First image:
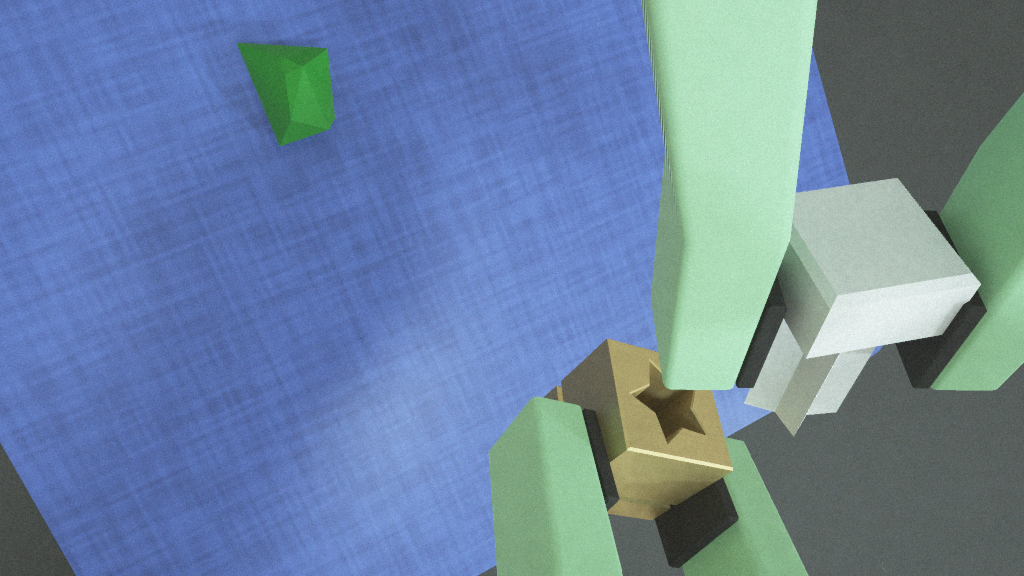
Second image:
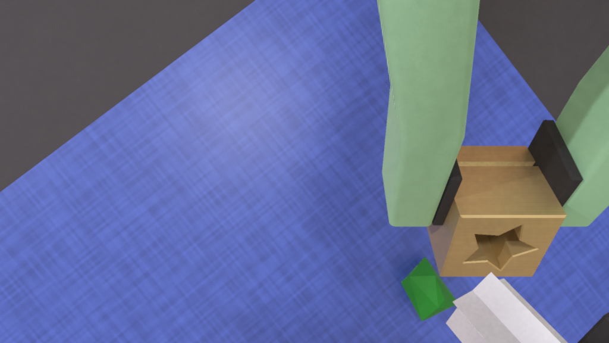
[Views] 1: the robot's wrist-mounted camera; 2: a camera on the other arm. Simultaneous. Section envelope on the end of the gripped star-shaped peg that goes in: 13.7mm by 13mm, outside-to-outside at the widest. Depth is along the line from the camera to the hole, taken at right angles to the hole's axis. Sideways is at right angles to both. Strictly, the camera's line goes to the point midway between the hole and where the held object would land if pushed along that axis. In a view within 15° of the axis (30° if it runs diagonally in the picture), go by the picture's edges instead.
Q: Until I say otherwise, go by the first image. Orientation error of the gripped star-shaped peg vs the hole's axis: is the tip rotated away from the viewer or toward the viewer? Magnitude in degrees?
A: 23° away

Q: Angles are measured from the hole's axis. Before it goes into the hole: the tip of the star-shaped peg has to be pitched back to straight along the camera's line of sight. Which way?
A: Toward the lens

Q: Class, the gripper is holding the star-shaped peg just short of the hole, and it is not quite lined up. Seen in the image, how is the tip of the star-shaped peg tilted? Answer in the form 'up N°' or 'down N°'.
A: down 18°

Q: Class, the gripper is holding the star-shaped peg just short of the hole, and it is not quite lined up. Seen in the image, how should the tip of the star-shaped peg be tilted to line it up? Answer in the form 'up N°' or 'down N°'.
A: up 18°

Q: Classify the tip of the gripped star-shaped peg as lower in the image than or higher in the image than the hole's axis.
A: lower

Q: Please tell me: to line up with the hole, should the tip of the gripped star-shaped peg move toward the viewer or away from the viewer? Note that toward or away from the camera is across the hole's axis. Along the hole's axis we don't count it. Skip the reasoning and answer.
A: toward

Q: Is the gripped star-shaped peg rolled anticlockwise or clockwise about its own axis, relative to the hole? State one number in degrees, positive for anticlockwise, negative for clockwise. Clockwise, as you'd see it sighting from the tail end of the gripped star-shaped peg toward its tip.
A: 7

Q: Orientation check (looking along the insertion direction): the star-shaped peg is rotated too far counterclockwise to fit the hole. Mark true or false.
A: True
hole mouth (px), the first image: [670, 402]
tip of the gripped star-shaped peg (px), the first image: [788, 395]
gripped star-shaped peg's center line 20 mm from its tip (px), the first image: [828, 314]
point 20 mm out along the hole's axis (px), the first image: [755, 338]
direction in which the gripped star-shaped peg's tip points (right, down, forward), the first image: [0.01, 0.65, 0.76]
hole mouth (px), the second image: [499, 249]
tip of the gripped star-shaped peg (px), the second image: [474, 297]
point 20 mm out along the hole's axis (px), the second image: [535, 337]
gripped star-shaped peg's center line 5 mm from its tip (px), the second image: [494, 319]
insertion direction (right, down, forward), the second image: [0.00, -0.66, 0.75]
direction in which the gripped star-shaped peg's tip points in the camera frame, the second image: [-0.48, -0.61, 0.63]
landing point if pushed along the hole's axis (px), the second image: [454, 236]
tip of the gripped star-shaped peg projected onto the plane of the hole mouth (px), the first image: [725, 436]

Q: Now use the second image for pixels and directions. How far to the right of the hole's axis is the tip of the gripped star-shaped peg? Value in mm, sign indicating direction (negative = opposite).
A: -8

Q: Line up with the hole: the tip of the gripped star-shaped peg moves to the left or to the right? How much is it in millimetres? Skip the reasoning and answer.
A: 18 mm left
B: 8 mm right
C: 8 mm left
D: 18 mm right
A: B
